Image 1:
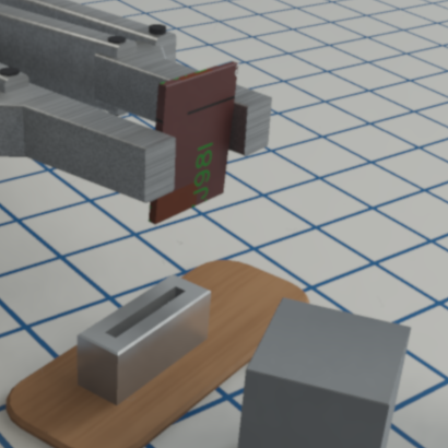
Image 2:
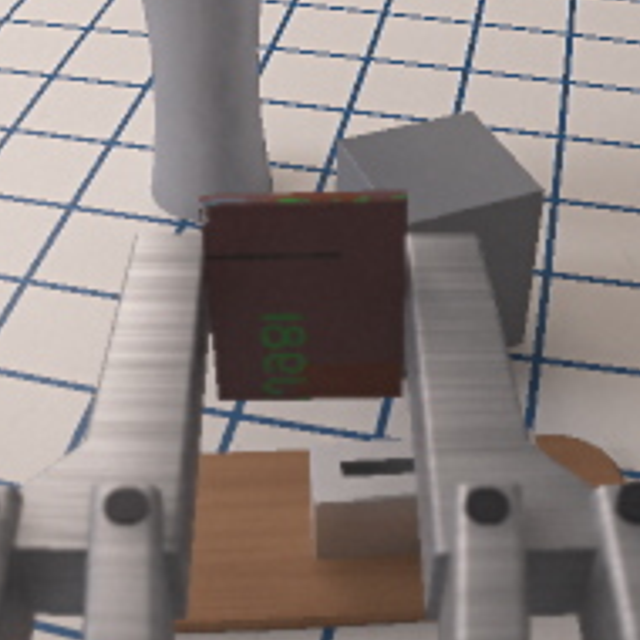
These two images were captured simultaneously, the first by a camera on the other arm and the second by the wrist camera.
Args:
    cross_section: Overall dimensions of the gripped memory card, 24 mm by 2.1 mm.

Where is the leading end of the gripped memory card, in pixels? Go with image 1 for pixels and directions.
(187, 207)
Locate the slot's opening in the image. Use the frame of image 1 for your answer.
(146, 311)
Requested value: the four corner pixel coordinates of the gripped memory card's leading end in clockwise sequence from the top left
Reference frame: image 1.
(148, 222), (216, 190), (223, 193), (155, 225)
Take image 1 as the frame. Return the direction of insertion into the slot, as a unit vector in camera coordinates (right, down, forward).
[-0.08, 0.85, 0.53]
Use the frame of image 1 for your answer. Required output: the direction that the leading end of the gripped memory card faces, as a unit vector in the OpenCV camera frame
[-0.11, 0.85, 0.52]
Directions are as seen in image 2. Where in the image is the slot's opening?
(427, 464)
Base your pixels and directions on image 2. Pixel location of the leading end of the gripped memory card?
(310, 395)
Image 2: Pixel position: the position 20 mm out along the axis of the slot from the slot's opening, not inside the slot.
(437, 365)
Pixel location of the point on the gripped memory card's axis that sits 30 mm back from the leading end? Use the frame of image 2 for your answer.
(303, 210)
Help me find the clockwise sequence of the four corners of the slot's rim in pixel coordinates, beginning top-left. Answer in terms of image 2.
(340, 461), (510, 450), (514, 466), (341, 477)
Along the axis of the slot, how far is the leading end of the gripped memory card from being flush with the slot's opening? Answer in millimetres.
18.5 mm
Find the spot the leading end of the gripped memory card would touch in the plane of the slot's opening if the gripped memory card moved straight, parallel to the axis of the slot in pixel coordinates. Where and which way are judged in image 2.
(310, 486)
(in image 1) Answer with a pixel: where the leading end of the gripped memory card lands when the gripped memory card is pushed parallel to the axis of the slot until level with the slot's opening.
(183, 276)
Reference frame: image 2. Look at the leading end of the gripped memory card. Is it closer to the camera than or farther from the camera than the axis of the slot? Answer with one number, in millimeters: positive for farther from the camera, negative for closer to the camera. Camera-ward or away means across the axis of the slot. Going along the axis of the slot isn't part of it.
-5.1
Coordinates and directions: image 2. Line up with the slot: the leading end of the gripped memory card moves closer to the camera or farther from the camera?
Farther
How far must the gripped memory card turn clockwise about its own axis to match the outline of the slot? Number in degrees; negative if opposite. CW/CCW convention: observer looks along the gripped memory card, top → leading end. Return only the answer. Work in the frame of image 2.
-3
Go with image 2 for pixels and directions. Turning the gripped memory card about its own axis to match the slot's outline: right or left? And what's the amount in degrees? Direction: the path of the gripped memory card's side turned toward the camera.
Right, 3°
